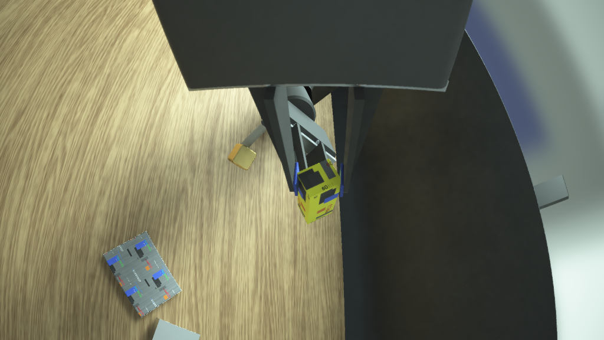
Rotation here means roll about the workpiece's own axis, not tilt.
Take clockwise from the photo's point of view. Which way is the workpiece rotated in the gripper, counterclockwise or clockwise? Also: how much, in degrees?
29° counterclockwise
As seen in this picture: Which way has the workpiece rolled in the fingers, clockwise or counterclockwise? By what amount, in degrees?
29° counterclockwise
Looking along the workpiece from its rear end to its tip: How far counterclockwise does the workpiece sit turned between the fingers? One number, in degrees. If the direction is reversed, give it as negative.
+29
